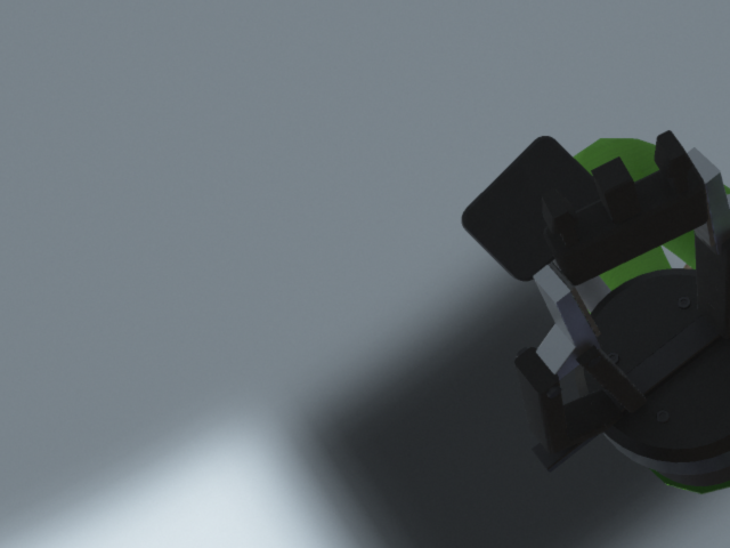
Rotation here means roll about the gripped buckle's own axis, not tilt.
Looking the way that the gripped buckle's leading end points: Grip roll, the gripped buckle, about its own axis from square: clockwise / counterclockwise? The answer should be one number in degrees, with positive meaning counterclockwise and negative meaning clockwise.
13.4
